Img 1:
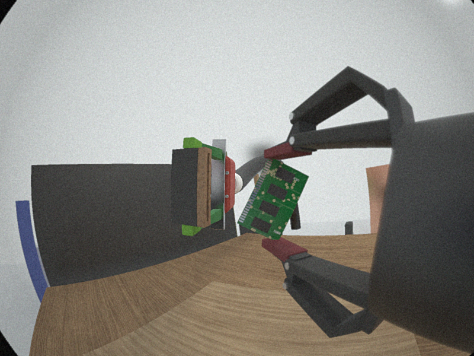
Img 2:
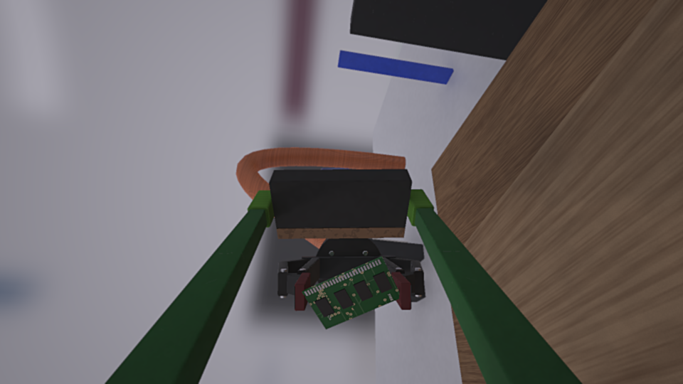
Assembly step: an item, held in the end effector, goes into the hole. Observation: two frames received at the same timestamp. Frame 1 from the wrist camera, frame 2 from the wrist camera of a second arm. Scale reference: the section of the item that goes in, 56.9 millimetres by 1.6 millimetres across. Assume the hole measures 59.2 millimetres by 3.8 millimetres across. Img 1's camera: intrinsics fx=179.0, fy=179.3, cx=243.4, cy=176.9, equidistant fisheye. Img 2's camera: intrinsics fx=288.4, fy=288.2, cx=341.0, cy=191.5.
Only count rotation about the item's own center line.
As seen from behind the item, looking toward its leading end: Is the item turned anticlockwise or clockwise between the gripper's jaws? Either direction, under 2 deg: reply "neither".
Clockwise
